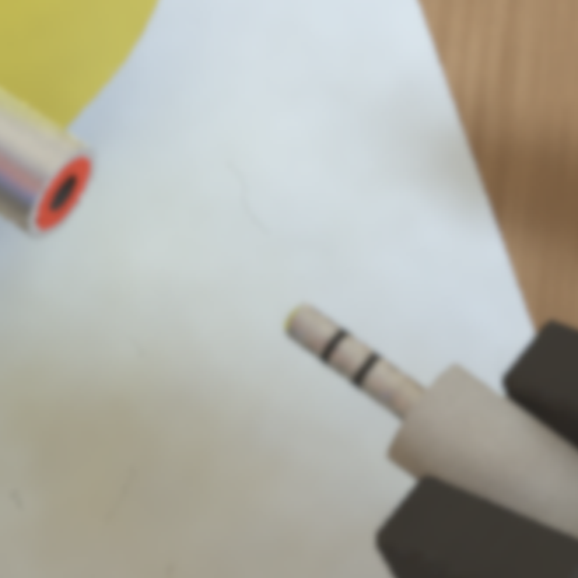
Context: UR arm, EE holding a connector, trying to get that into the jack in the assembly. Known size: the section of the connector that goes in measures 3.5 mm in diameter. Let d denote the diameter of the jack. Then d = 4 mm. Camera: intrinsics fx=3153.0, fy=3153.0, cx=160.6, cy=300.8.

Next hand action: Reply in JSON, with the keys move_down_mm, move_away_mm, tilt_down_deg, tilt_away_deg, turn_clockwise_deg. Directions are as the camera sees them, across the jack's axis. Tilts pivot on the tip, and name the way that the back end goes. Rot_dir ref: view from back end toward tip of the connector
{"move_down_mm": 2.1, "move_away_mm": -0.8, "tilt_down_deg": -3, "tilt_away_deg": -4, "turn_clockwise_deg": 0}

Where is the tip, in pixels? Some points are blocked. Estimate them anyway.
[292, 315]

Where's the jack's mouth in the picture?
[63, 193]

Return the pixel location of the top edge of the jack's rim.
[75, 174]

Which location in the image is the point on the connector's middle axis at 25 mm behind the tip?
[527, 488]

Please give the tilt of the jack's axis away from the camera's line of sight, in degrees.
68°

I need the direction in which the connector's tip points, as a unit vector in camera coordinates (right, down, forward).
[-0.77, -0.58, 0.26]

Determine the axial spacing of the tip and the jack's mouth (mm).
23.6 mm

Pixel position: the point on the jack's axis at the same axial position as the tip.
[276, 334]

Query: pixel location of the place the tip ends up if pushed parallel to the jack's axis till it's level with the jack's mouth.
[79, 175]
